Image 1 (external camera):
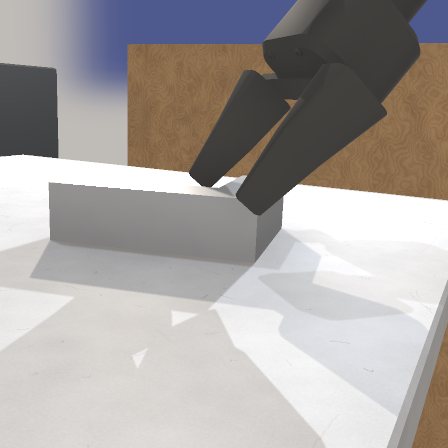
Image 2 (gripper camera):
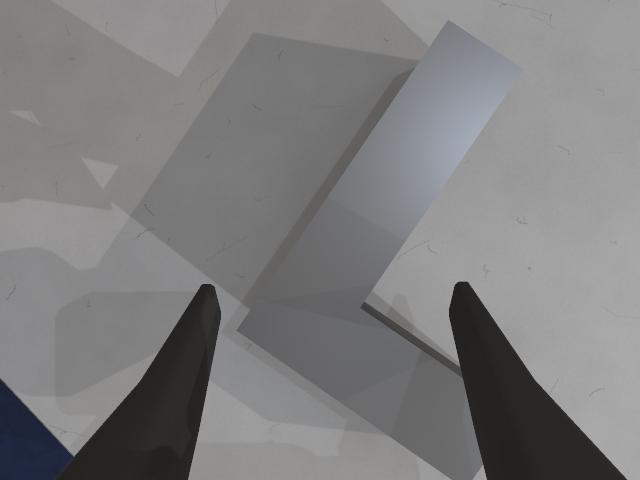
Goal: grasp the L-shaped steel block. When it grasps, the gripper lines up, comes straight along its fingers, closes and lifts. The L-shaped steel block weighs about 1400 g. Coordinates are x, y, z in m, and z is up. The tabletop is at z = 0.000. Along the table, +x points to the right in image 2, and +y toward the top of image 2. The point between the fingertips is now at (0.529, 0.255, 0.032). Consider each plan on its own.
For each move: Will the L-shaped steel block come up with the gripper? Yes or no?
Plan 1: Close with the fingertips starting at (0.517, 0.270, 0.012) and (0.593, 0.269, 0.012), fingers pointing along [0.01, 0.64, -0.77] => No
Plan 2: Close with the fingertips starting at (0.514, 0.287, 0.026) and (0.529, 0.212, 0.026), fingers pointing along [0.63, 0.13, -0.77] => No
